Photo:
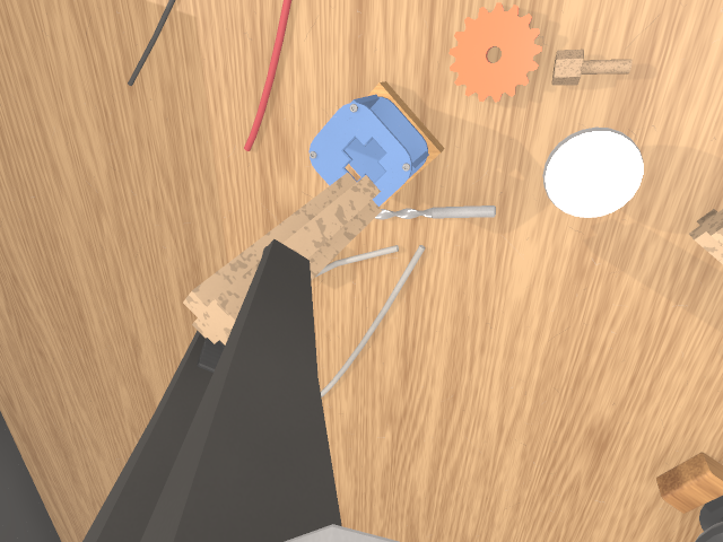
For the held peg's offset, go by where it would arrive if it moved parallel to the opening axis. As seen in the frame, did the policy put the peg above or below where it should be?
Below

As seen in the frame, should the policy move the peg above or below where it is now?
Above

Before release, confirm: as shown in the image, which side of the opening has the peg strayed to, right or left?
Right

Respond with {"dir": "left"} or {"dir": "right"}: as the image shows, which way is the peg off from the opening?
{"dir": "right"}

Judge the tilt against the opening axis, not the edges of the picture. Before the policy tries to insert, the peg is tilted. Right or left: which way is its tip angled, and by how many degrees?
Right, 10 degrees

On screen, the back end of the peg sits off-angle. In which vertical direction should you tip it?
Up
